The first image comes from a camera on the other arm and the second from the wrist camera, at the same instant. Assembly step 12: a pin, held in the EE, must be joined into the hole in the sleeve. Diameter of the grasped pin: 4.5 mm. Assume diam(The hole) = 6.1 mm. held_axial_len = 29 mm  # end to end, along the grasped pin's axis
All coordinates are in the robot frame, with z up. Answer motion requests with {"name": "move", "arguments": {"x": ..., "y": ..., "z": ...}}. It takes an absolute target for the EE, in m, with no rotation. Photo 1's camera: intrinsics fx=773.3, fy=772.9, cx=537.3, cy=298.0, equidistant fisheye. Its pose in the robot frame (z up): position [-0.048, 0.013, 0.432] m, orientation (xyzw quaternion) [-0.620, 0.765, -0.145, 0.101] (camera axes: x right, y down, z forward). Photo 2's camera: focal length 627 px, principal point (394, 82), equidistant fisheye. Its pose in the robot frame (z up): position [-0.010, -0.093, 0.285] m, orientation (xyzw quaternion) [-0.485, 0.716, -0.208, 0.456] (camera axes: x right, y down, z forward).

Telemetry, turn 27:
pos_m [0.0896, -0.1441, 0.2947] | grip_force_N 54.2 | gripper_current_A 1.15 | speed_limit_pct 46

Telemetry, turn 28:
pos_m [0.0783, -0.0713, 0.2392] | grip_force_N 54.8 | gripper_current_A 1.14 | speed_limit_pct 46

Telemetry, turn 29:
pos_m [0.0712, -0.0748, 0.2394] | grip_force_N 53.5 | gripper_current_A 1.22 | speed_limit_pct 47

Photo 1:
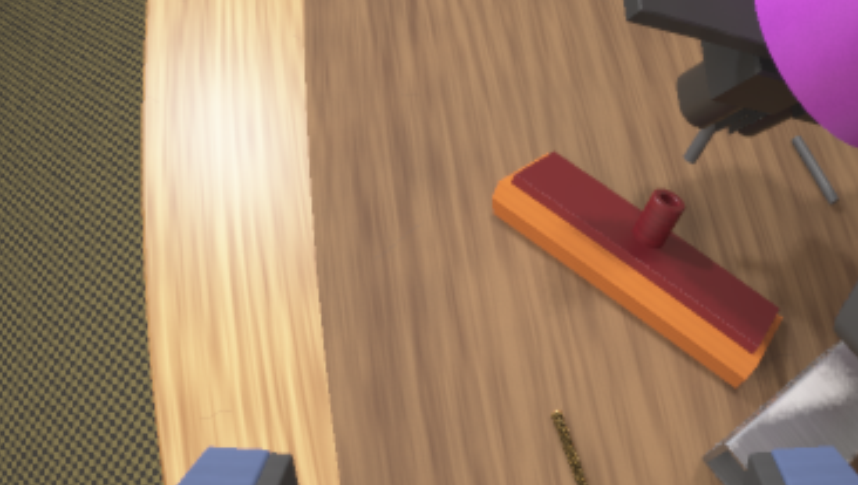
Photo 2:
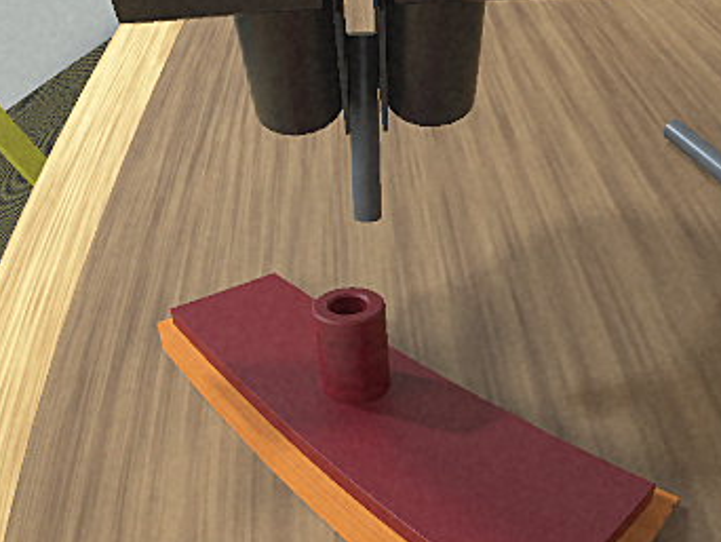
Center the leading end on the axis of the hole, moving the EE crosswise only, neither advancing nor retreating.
{"name": "move", "arguments": {"x": 0.0660, "y": -0.0718, "z": 0.2430}}

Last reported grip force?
53.5 N

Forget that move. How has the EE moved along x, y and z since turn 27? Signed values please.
[-0.0184, 0.0693, -0.0553]
